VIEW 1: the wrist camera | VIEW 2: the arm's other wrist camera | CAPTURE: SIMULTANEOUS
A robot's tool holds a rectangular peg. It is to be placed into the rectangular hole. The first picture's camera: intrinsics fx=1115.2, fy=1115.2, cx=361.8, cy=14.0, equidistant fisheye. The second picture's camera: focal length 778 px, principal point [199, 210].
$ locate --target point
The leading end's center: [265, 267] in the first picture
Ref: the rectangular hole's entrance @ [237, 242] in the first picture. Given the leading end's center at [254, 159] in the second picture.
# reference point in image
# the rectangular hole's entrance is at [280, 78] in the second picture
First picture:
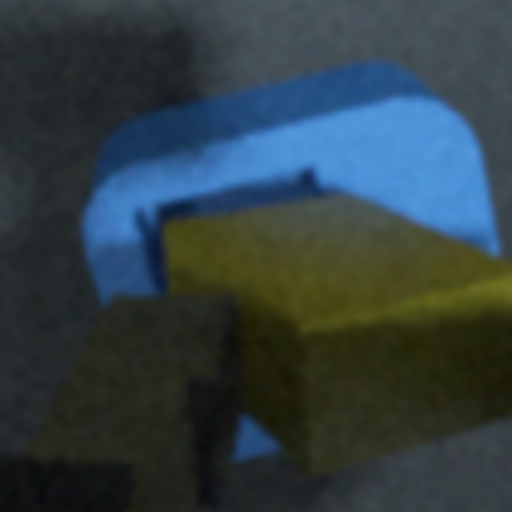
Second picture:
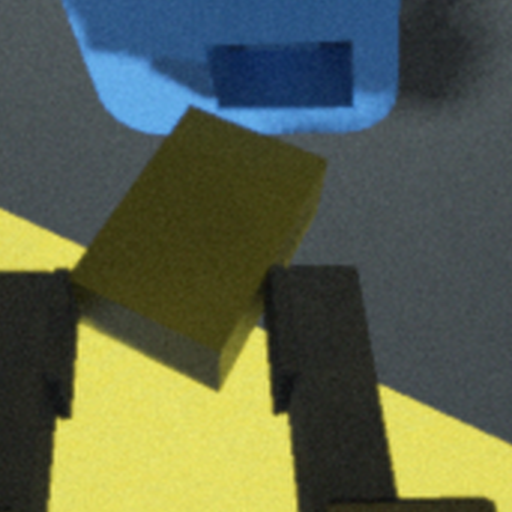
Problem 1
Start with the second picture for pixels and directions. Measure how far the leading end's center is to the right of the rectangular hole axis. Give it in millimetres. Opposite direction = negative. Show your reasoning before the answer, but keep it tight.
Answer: Leading end at [254, 159], rectangular hole at [280, 78]
Gap along the axis ≈ 18.4 mm
Pushed straight in, it lands at [265, 88]
Its miss has a component of 12.9 px to the left
Scale that way ≈ 5.19 px/mm
Offset = 12.9 / 5.19 = 2.5 mm
Answer: -2.5
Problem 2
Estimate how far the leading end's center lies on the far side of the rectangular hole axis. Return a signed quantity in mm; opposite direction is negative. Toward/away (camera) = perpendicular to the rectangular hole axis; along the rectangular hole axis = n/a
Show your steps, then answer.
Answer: The second picture: leading end at [254, 159], rectangular hole at [280, 78]
The first picture: leading end at [265, 267], rectangular hole at [237, 242]
Let g be the gap along the axis, d the offset away from the second picture's camera, and s the offset to the right in the second picture
s ≈ -2.5 mm
In the second picture it looks 15.0 mm out along the axis: 0.69 g + 0.72 d + 0.01 s = 15.0
In the first picture it looks 3.8 mm out along the axis: 0.35 g - 0.93 d - 0.14 s = 3.8
Solving: g = 18.4 mm, d = 3.2 mm
Answer: 3.2
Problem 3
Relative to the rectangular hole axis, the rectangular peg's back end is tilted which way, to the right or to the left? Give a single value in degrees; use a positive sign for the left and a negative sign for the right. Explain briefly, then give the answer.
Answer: Leading end at [254, 159]
30 mm back along its center line: [174, 289]
If it were straight, that would be at [232, 302]
The difference has a component of 60.3 px to the left
At about 6.22 px/mm, that's 60.3 / 6.22 = 9.7 mm
Its back end leans asin(9.7 / 30) = 19° that way, so its leading end points to the right
Answer: 19
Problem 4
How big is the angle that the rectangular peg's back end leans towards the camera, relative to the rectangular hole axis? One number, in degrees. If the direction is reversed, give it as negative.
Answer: -3
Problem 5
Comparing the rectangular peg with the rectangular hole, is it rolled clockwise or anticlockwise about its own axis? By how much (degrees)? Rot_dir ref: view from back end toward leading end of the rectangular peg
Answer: Clockwise, 11 degrees
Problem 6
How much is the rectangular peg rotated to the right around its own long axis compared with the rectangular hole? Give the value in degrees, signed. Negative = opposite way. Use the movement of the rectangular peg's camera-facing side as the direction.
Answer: 11
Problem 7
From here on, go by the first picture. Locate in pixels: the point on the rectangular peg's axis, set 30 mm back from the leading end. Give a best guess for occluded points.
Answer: [378, 342]
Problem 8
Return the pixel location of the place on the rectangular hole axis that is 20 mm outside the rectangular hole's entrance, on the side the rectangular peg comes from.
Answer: [247, 295]
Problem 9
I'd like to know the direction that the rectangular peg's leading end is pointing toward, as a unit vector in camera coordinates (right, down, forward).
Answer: [-0.48, -0.07, 0.87]
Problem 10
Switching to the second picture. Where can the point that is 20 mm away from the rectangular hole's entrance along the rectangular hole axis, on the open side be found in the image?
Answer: [269, 157]
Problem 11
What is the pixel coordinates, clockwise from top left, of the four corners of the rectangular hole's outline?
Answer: [203, 47], [351, 42], [353, 108], [218, 110]
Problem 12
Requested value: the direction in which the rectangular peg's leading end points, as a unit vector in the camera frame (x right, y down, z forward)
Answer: [0.47, -0.74, 0.48]
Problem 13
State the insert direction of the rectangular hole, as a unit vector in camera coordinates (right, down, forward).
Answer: [0.16, -0.80, 0.58]
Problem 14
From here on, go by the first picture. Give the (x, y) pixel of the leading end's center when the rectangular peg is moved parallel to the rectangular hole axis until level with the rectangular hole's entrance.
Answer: [253, 222]
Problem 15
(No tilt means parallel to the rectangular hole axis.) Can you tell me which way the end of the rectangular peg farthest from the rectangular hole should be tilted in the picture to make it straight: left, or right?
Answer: Left
